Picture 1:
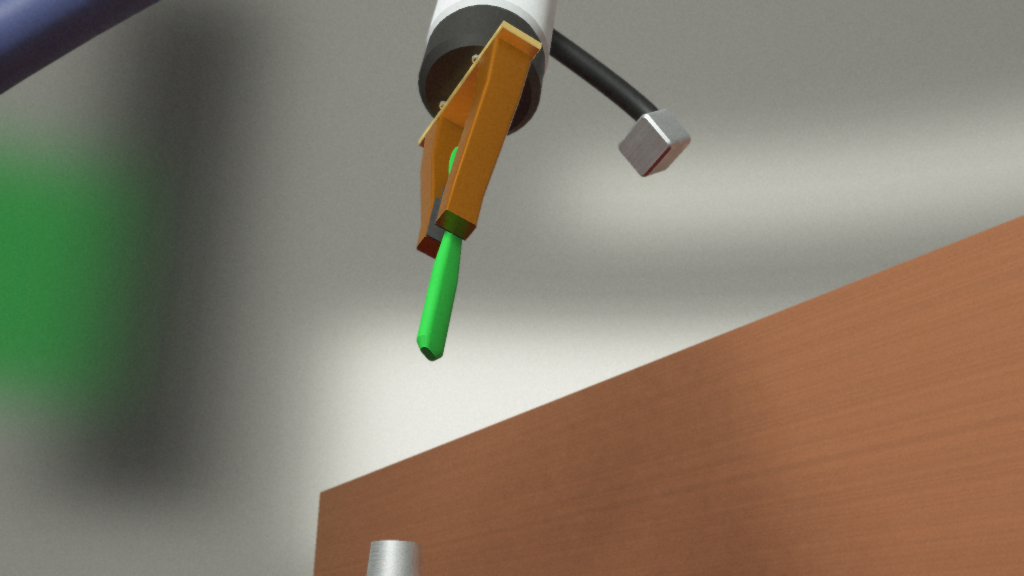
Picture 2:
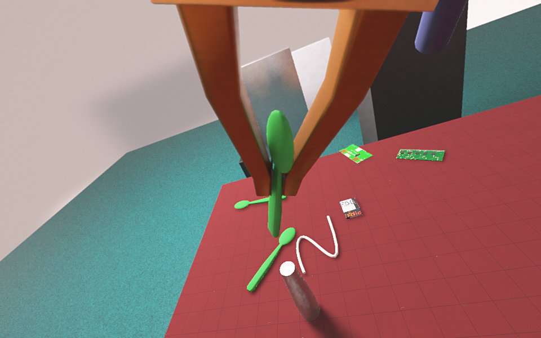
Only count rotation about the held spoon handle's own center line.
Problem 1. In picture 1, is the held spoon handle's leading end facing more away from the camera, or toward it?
Toward

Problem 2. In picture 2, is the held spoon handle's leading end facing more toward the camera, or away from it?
Away

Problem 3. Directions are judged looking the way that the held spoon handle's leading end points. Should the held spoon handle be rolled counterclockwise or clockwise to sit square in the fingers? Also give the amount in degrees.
28 degrees clockwise

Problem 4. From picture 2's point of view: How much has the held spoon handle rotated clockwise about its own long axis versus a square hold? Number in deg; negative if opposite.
-28
